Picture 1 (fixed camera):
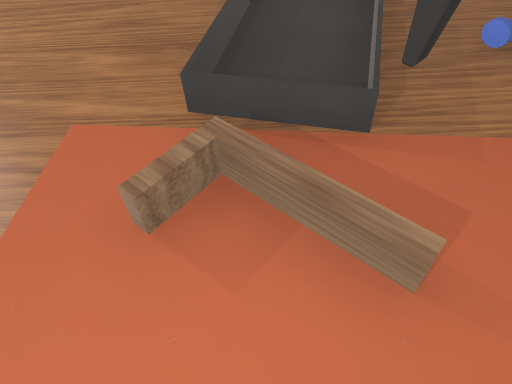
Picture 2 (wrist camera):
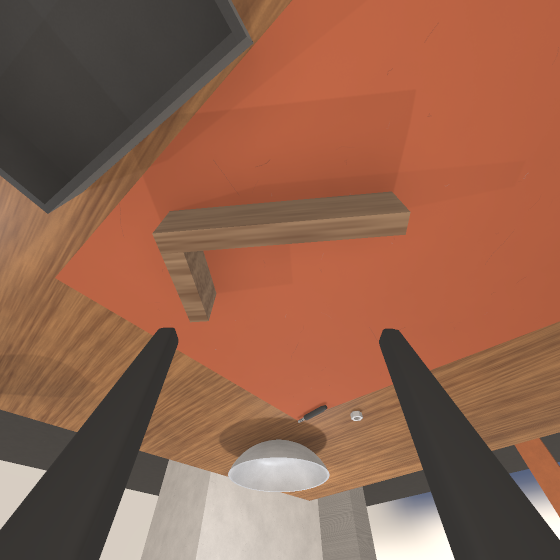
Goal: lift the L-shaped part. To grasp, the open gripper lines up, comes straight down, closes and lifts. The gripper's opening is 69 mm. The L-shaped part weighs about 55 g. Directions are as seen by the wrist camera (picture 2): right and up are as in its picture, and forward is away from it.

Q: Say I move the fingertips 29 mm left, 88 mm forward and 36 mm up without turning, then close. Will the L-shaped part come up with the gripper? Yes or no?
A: No

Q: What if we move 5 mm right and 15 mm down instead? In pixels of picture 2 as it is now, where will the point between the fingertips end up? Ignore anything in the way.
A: (294, 377)

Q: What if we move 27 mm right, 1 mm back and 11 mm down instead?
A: (360, 369)

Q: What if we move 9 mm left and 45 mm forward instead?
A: (260, 316)

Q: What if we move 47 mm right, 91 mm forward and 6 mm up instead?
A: (348, 298)

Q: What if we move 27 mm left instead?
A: (199, 335)

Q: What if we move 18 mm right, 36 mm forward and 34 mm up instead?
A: (318, 247)

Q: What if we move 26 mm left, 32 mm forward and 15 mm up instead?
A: (221, 288)

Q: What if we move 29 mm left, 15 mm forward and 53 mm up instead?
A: (206, 192)
